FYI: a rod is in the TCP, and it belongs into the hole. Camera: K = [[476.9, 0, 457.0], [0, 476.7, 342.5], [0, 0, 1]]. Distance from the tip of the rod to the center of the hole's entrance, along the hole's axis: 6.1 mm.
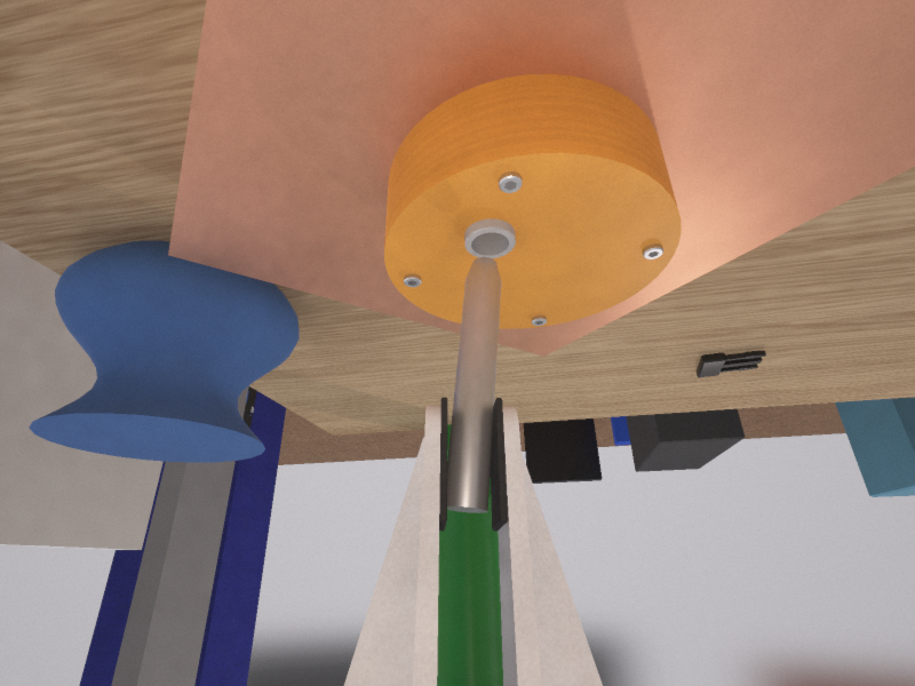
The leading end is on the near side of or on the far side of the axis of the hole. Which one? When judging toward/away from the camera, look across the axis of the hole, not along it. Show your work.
Leading end at [484, 264], hole at [490, 244]
Gap along the axis ≈ 6.1 mm
Pushed straight in, it lands at [484, 247]
Its miss has a component of 2.5 px to the far side
Scale that way ≈ 2.0 px/mm
Offset = 2.5 / 2.0 = 1.2 mm
Final answer: Far side
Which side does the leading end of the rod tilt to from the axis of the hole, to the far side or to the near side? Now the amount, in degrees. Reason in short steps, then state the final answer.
If it were straight, the rod would be seen about 55° from end-on
It's seen about 55° from end-on
Its tail end leans 55 - 55 = 0°
Final answer: 0°
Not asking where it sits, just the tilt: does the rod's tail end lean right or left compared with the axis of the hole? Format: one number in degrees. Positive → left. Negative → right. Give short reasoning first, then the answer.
Leading end at [484, 264]
50 mm back along its center line: [472, 426]
If it were straight, that would be at [492, 427]
The difference has a component of 20.7 px left
At about 3.92 px/mm, that's 20.7 / 3.92 = 5.3 mm
Its tail end leans asin(5.3 / 50) = 6° that way, so its leading end points right
Final answer: 6
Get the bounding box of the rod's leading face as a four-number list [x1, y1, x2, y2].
[472, 256, 497, 271]
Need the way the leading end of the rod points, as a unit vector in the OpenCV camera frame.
[0.09, -0.90, 0.43]
